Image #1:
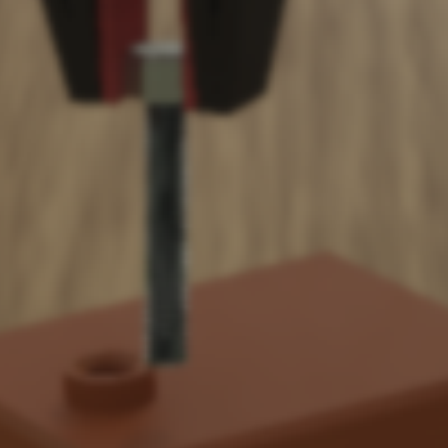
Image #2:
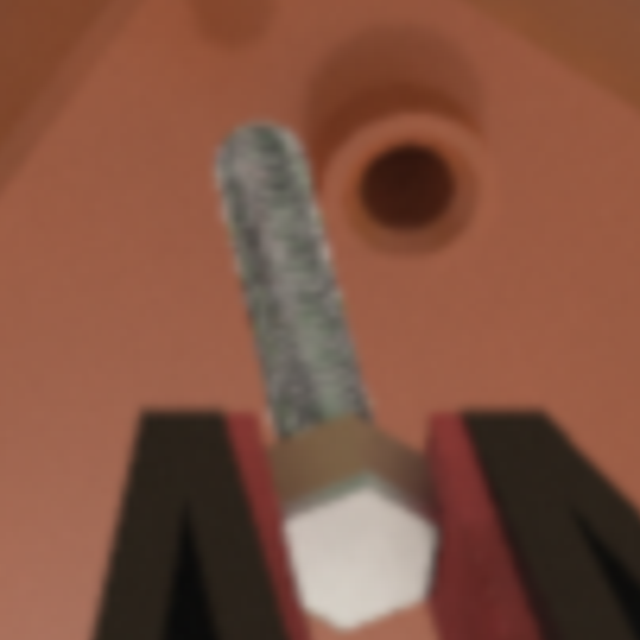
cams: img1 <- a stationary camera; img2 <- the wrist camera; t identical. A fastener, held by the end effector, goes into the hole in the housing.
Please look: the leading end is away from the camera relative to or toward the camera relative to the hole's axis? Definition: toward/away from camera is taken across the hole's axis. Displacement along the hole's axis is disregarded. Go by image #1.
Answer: Toward
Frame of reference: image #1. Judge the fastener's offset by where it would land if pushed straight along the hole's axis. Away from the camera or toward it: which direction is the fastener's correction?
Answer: Away from the camera.
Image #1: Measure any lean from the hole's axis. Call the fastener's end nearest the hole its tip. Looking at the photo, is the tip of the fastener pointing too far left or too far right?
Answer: It's pointing too far left.
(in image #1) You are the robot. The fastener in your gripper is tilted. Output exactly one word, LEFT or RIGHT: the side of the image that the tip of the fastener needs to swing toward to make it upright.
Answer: RIGHT
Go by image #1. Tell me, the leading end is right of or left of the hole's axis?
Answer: Right
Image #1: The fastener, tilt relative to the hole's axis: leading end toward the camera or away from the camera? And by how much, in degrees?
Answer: Toward, 5°
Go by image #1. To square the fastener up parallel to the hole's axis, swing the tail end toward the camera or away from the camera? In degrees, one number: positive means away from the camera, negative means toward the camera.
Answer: -5
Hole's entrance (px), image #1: (108,364)
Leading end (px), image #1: (166,362)
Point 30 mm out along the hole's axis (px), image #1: (93,102)
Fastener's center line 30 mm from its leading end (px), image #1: (166,89)
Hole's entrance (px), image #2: (410,196)
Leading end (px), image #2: (258,157)
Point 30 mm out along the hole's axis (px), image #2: (524,485)
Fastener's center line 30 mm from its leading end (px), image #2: (341,499)
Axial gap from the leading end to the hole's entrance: 2.5 mm
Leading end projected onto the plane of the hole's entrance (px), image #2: (252,138)
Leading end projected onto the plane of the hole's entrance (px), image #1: (167,384)
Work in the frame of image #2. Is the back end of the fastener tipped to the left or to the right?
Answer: left
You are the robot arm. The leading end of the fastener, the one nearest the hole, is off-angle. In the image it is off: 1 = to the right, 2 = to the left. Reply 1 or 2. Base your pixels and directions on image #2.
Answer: 1
